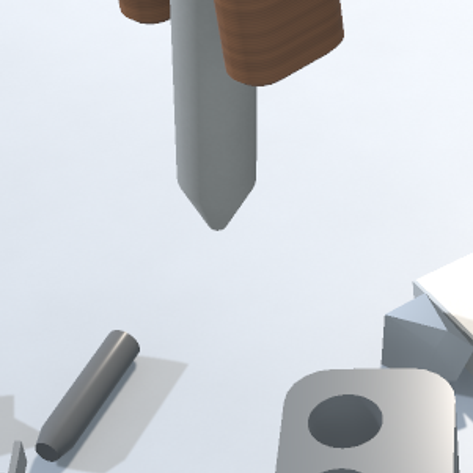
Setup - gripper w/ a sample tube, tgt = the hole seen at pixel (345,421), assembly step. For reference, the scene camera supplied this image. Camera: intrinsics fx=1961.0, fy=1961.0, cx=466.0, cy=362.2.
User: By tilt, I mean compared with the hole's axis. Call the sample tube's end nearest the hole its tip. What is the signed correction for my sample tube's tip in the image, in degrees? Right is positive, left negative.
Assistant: 6°
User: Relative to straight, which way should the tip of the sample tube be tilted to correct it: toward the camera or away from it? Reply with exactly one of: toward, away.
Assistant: toward
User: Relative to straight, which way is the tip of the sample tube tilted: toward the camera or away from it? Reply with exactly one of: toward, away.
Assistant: away
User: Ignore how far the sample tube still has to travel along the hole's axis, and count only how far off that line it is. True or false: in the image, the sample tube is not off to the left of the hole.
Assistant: False
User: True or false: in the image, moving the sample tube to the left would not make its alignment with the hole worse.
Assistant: False
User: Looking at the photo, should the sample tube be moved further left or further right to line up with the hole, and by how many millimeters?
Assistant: Further right, 18.4 mm
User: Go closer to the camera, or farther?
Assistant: Closer.
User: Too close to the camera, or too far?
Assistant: Too far.
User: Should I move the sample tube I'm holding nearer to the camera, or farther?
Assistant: I should move it nearer.
